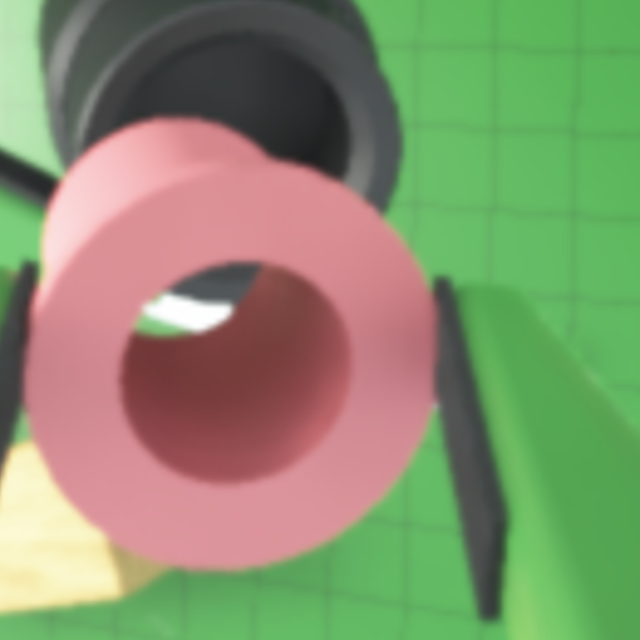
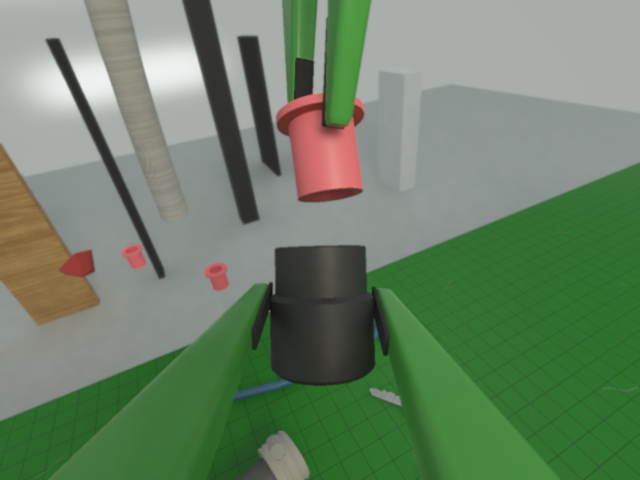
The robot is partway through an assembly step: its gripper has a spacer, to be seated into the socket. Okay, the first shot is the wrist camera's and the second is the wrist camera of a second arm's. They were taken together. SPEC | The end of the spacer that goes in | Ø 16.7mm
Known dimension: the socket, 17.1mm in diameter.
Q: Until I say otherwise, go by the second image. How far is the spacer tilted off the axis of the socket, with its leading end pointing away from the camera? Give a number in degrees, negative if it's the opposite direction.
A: 0
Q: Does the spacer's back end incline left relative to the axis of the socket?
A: Yes
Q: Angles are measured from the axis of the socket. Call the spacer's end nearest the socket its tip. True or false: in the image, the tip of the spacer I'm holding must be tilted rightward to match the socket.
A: False
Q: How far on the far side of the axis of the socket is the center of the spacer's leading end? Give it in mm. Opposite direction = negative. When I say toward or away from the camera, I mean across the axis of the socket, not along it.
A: -6
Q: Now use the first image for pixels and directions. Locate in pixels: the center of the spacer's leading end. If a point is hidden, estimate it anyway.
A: (172, 243)
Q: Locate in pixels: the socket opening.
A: (241, 159)
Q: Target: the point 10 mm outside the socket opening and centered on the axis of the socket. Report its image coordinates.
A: (264, 214)
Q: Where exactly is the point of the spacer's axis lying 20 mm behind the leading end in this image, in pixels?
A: (232, 365)
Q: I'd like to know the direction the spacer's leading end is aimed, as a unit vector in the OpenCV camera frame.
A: [-0.18, -0.19, 0.97]
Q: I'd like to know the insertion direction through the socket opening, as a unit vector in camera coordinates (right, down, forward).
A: [-0.13, -0.28, 0.95]
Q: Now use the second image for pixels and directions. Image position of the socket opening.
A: (320, 246)
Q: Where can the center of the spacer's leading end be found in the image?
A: (330, 195)
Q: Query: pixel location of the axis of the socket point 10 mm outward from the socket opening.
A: (319, 210)
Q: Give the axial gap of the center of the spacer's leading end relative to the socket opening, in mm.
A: 13 mm
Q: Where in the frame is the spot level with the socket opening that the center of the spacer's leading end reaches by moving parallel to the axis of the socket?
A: (331, 245)
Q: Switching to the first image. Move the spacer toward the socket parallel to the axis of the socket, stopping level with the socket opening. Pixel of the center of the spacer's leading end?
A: (151, 169)
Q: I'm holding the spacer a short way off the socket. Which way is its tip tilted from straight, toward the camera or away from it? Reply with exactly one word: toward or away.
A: away
